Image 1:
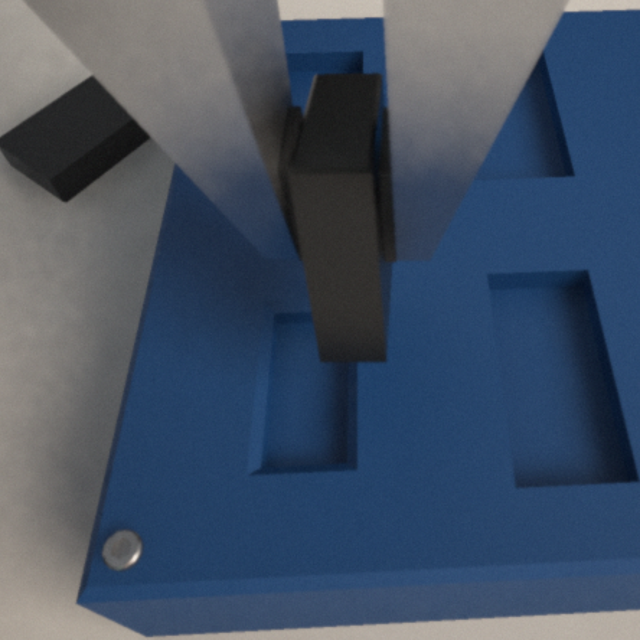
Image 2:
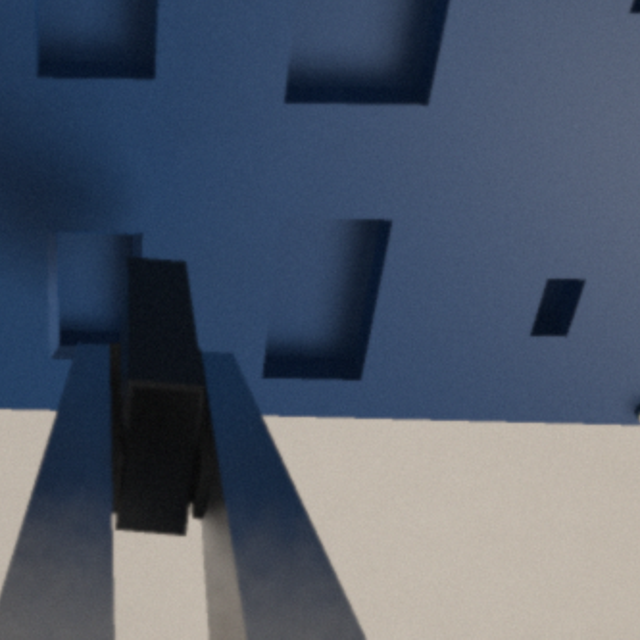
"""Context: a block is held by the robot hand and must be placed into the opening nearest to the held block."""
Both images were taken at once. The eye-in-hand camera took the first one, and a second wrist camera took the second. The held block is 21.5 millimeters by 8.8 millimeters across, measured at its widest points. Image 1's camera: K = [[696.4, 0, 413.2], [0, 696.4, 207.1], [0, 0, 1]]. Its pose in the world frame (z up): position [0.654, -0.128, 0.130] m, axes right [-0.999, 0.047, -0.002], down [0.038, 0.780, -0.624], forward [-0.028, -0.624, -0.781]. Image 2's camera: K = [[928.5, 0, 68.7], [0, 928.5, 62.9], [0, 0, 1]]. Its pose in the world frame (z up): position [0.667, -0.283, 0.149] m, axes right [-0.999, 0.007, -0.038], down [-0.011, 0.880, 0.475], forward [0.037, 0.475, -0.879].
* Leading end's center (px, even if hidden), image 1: [359, 304]
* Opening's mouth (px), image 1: [307, 378]
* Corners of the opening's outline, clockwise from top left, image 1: [272, 308], [348, 305], [346, 459], [258, 463]
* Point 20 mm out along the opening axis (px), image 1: [288, 311]
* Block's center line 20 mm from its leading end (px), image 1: [348, 195]
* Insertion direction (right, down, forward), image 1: [0.00, 0.62, 0.78]
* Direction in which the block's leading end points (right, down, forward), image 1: [0.03, 0.78, 0.63]
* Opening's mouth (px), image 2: [94, 298]
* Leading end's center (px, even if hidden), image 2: [150, 320]
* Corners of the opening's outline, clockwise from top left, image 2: [56, 238], [133, 240], [129, 354], [58, 352]
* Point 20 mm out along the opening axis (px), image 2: [92, 392]
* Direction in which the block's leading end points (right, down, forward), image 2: [0.05, -0.27, 0.96]
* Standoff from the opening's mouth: 0.011 m
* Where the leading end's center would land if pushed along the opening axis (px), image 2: [147, 272]
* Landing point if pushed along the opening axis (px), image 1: [364, 341]
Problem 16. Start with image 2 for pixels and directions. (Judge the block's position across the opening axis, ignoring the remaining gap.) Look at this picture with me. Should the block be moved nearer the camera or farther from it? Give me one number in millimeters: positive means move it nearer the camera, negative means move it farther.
-6 mm
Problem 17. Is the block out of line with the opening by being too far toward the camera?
Yes
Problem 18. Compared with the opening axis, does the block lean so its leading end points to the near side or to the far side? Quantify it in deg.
13° to the far side
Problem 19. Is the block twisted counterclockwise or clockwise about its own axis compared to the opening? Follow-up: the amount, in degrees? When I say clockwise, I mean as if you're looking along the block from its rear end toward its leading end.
4° clockwise
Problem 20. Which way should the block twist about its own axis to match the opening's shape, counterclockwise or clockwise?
Counterclockwise
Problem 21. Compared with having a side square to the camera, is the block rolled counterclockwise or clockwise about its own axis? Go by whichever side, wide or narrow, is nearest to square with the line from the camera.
Clockwise
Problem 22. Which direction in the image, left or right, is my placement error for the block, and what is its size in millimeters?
Right, 9 mm
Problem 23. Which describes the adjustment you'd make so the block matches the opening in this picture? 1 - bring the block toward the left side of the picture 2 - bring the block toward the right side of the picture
1
